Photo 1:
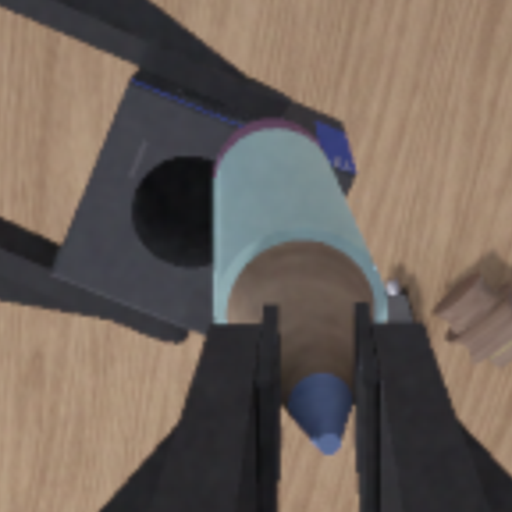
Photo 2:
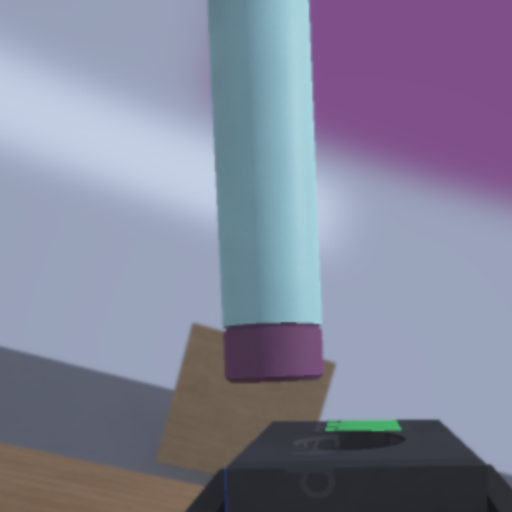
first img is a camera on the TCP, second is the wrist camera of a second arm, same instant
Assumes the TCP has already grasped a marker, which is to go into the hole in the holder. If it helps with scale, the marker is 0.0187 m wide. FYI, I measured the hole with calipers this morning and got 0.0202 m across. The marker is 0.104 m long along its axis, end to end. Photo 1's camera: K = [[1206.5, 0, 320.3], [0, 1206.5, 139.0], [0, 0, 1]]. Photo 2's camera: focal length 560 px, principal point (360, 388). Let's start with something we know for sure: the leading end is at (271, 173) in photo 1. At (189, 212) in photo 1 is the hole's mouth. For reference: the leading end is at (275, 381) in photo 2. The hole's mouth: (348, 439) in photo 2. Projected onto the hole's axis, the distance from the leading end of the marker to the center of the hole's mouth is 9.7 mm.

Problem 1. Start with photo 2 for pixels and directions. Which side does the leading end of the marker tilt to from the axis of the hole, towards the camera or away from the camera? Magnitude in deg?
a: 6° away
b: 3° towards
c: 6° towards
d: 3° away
b

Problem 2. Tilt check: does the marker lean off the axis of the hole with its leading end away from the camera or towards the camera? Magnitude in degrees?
3° towards

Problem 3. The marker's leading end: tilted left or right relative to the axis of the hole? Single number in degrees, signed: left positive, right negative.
-1

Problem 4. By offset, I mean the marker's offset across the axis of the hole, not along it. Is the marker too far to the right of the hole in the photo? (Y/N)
N

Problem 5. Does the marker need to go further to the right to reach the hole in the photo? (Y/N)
Y

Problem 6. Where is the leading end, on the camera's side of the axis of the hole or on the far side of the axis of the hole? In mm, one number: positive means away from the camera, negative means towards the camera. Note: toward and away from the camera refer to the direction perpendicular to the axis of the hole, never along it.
10.8

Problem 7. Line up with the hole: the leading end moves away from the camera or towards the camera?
Towards
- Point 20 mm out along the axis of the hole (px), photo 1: (179, 243)
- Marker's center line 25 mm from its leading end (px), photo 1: (279, 209)
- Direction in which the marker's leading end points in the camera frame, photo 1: [-0.08, -0.18, 0.98]
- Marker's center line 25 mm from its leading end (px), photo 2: (269, 250)
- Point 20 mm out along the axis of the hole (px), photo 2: (346, 325)
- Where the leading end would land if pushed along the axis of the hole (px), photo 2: (276, 431)
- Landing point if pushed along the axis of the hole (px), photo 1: (272, 161)

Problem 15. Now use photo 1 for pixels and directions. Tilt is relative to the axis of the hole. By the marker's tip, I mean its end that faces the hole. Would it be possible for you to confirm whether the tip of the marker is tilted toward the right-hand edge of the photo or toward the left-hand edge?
It is tilted toward the left-hand edge.

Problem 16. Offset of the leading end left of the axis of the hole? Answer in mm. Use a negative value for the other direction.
-14.5

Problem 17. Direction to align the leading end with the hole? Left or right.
Left

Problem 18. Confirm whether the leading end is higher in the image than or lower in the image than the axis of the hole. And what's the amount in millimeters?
9.0 mm higher
